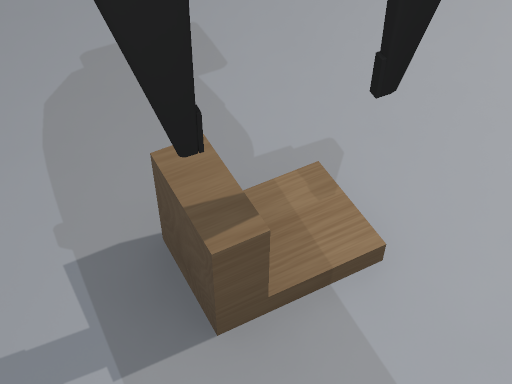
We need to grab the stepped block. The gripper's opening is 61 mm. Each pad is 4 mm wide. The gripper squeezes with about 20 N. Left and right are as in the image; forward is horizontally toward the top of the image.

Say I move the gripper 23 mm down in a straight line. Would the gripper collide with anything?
No.
